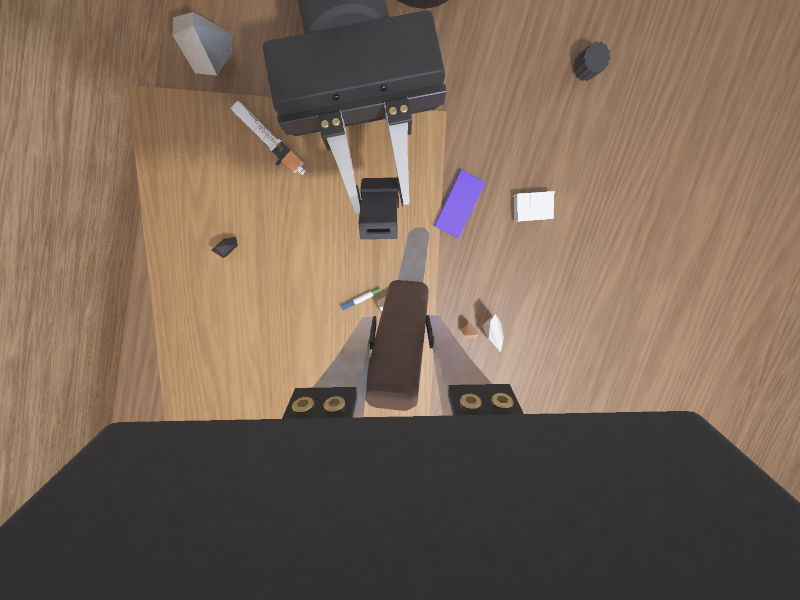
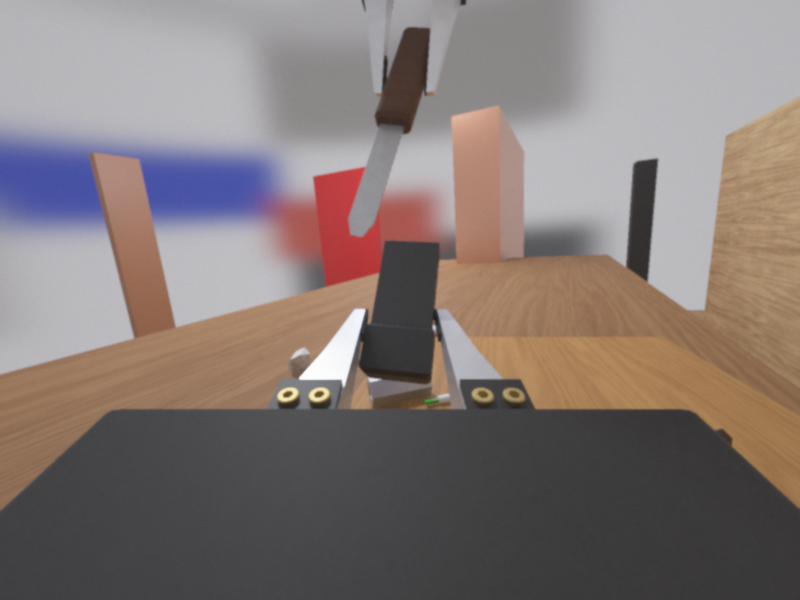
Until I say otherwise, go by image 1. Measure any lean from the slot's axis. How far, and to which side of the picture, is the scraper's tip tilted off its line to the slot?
8° to the right
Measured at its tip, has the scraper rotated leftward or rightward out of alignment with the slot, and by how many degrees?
Rightward, 8°
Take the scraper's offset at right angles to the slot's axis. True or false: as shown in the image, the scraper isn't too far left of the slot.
True
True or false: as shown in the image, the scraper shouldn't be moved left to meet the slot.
False
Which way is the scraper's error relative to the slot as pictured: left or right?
Right
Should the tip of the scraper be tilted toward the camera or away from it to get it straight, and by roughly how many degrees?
Toward the camera, 6°
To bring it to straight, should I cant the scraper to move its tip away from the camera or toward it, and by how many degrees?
Tip toward the camera, 6°
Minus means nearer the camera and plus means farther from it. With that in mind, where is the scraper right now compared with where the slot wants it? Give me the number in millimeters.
-4.2 mm
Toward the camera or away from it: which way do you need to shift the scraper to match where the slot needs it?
Away
